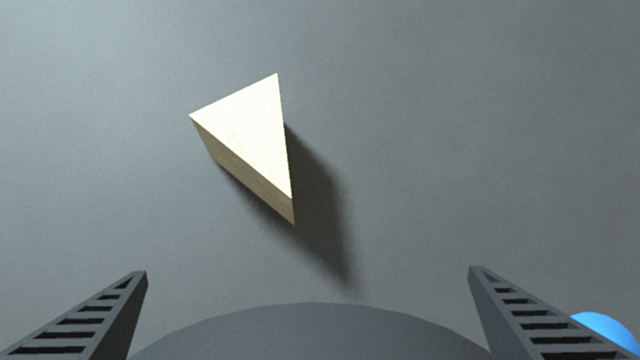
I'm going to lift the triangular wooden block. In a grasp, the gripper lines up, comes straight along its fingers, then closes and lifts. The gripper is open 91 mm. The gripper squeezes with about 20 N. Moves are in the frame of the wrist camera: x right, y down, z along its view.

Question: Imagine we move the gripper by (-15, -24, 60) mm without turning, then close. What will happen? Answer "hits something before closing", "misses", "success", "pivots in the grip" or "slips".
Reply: success

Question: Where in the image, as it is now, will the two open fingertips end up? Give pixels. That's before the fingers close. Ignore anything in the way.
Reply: (158, 188) and (387, 185)

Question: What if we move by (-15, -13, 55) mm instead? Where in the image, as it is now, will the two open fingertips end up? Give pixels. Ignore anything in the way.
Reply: (155, 218) and (390, 215)

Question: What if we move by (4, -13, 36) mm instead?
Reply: (193, 222) and (451, 219)
